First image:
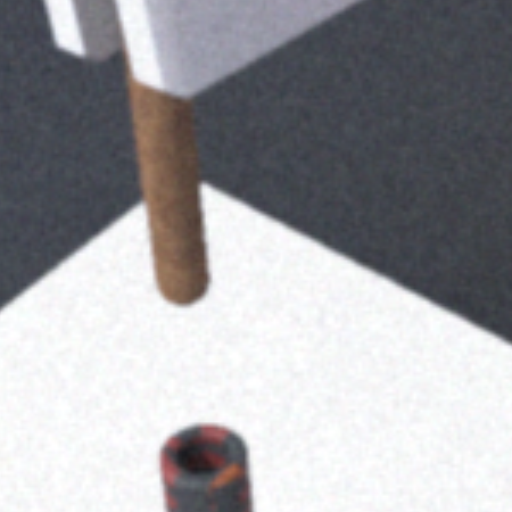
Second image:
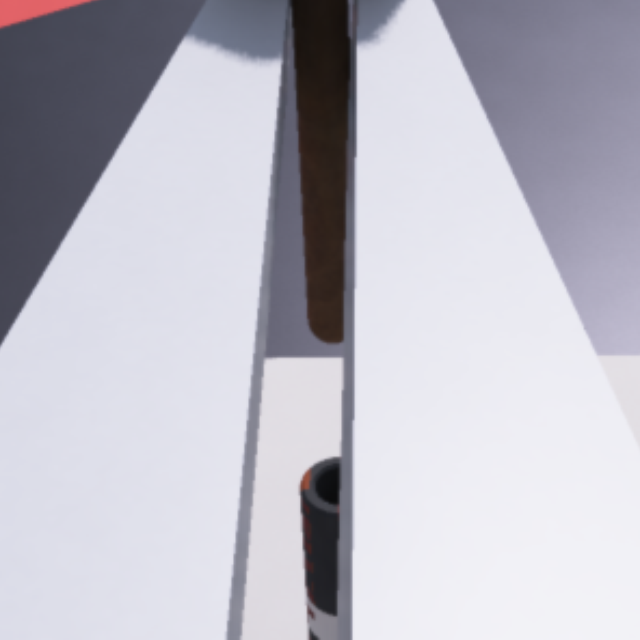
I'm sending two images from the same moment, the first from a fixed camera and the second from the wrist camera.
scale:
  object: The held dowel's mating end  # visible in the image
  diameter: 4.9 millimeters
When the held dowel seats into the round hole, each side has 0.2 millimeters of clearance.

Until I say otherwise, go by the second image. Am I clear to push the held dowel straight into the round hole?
Yes. It's lined up and straight, so slide it straight in.
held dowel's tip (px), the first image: [185, 299]
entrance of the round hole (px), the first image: [203, 452]
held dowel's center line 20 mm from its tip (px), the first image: [164, 123]
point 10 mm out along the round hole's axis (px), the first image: [194, 377]
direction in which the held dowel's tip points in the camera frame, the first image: [-0.06, 0.69, 0.72]
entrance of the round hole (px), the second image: [340, 484]
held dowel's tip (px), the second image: [333, 337]
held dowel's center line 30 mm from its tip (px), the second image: [322, 76]
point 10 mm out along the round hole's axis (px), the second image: [337, 412]
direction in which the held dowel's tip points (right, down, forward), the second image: [0.04, 0.87, 0.49]
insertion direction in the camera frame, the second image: [0.04, 0.87, 0.49]
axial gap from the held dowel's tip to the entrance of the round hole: 19.8 mm
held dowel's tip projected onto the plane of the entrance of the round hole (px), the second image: [340, 483]
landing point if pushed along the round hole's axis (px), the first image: [203, 453]
